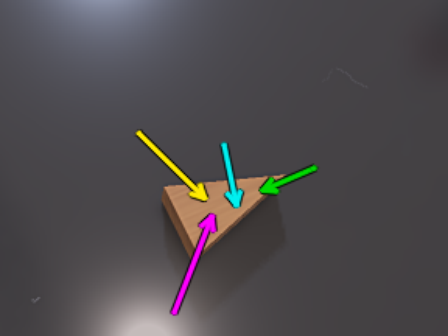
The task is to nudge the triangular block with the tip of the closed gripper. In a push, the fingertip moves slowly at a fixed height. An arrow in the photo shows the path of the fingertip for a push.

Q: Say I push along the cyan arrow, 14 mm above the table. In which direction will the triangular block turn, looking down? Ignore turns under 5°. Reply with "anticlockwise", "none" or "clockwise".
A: clockwise
